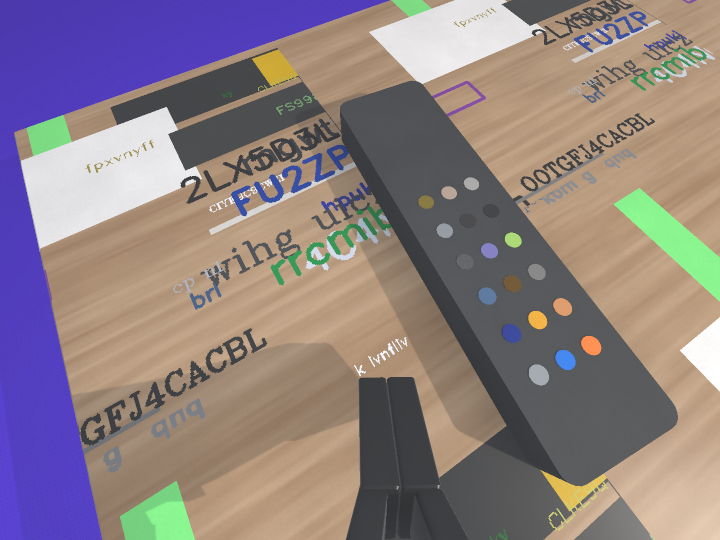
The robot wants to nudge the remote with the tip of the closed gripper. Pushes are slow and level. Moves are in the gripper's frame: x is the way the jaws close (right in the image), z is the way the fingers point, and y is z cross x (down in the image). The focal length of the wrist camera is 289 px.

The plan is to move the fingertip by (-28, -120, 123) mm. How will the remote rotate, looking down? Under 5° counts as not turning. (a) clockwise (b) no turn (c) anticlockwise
b

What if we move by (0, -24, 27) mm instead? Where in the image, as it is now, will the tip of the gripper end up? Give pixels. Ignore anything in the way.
(381, 304)

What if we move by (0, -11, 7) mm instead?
(384, 362)

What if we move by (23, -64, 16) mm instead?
(457, 214)

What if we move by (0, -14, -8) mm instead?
(389, 388)
